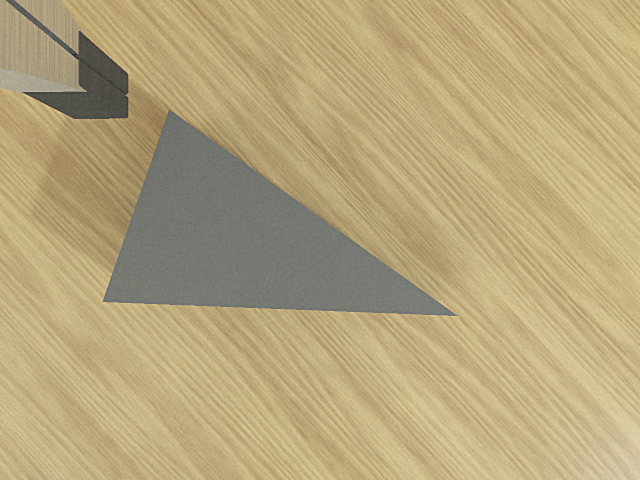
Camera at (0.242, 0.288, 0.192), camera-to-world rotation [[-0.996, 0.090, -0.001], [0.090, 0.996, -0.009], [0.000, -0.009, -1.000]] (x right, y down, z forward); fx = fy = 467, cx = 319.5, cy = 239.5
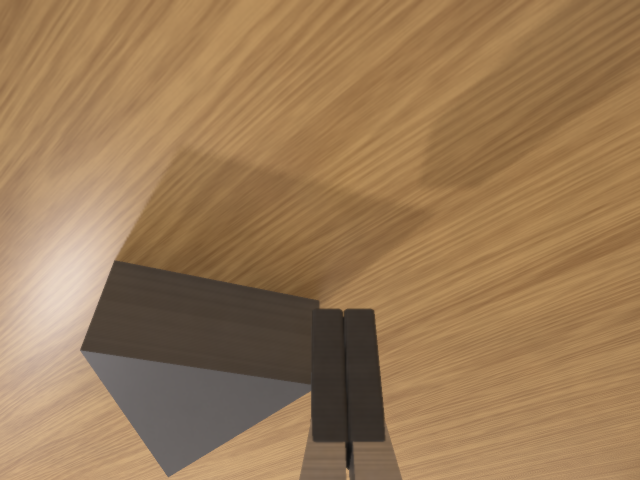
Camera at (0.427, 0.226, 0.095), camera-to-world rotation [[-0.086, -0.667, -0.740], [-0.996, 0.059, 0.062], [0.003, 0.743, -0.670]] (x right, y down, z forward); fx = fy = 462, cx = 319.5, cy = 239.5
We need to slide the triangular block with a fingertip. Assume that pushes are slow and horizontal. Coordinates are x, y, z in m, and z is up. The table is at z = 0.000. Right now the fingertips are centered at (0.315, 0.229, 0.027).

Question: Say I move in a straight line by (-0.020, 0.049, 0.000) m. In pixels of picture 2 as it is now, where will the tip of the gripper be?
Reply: (191, 367)

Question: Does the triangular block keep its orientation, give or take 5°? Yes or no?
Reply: No

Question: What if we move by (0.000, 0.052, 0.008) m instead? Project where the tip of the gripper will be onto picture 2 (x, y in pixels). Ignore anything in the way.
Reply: (154, 363)

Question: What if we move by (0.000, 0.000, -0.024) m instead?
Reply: (339, 262)

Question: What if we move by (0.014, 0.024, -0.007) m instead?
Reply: (249, 282)

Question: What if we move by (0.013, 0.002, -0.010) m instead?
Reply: (330, 271)

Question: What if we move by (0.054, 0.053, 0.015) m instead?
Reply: (33, 254)
